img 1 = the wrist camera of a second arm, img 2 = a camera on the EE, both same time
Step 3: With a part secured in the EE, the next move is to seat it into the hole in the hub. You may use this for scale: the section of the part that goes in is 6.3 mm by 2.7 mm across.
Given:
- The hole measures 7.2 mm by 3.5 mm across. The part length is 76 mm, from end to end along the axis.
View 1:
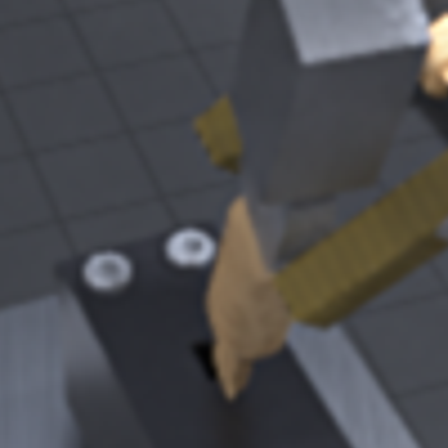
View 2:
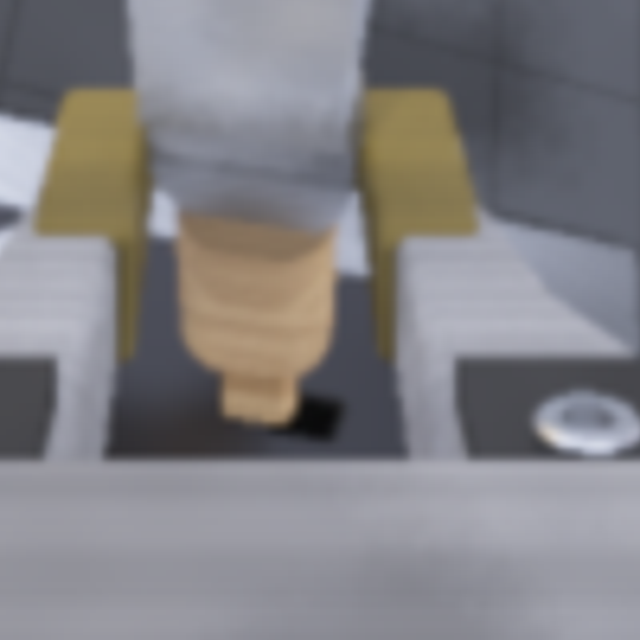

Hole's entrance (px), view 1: [213, 358]
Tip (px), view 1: [229, 372]
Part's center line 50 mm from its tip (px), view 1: [295, 160]
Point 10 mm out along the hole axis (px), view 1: [215, 302]
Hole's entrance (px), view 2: [302, 414]
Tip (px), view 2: [257, 404]
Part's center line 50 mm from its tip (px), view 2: [257, 84]
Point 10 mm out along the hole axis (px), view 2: [346, 373]
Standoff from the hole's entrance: 1.4 mm
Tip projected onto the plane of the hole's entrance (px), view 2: [251, 409]
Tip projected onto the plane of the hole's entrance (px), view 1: [229, 380]
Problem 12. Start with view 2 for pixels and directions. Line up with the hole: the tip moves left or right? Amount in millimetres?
Right, 4.4 mm
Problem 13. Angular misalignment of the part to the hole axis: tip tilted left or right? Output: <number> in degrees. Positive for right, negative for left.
+19
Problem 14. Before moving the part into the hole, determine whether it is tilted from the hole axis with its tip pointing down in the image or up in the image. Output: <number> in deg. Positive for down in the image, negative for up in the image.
+3
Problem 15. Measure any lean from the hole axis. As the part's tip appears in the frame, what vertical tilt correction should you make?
Tip tilted up
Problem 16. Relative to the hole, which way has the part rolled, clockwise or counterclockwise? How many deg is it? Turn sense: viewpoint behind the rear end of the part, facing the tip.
Clockwise, 6°
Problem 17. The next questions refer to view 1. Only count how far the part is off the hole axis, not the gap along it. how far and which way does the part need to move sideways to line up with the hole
2.2 mm left
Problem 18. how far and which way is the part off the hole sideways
2.2 mm right
